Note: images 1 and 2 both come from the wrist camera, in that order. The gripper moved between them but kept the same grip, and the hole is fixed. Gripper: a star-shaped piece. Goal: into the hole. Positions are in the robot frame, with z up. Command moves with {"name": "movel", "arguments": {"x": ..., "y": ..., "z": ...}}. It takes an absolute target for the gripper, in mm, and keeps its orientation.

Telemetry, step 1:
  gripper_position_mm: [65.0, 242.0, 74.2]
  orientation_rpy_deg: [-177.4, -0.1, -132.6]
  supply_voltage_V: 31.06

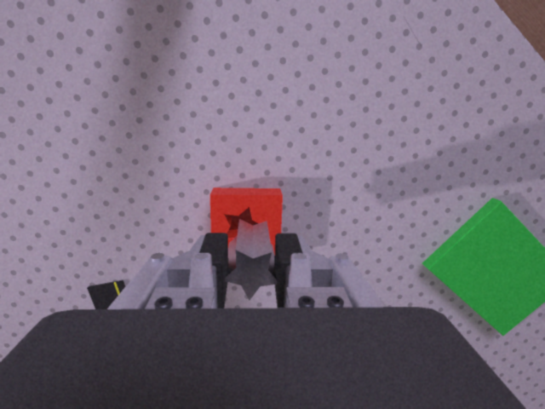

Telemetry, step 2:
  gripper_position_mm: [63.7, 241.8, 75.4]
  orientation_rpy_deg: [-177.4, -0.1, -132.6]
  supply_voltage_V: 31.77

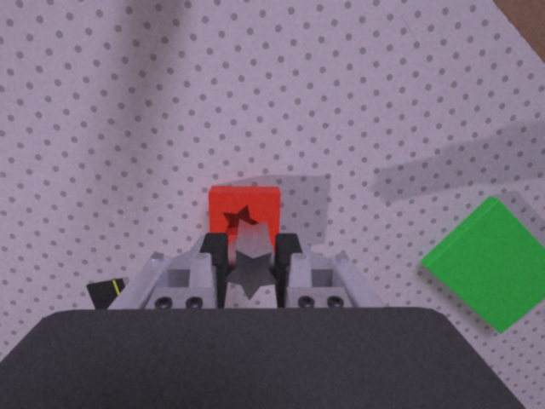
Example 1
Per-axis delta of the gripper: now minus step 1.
[-1.3, -0.2, 1.2]

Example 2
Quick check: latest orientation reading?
[-177.4, -0.1, -132.6]

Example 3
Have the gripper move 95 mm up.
{"name": "movel", "arguments": {"x": 63.7, "y": 241.8, "z": 170.4}}
